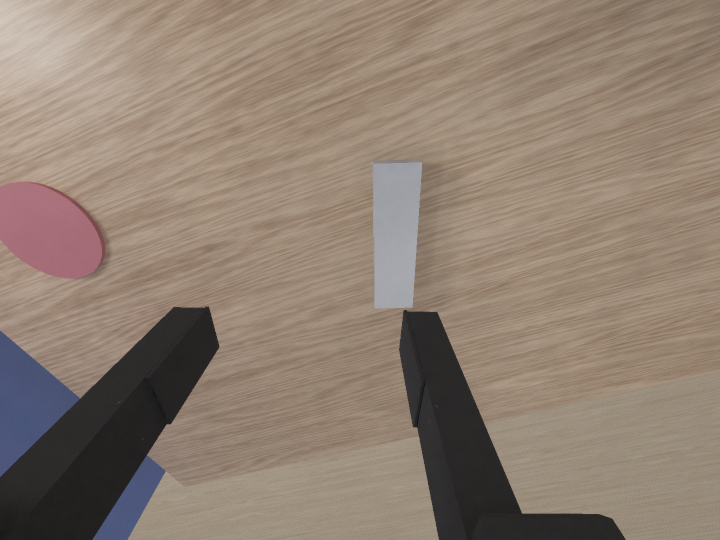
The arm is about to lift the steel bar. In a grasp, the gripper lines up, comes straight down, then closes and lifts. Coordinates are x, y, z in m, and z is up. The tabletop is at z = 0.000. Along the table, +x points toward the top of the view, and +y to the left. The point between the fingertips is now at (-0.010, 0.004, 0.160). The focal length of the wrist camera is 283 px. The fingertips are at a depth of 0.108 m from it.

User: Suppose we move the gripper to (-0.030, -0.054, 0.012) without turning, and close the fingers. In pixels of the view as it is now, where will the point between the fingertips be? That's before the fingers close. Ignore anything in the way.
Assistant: (403, 239)

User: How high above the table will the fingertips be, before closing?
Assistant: 0.012 m

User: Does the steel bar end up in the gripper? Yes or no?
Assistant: Yes

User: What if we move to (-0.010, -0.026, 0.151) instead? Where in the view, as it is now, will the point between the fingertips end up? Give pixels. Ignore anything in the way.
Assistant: (386, 315)

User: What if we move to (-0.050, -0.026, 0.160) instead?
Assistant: (382, 400)
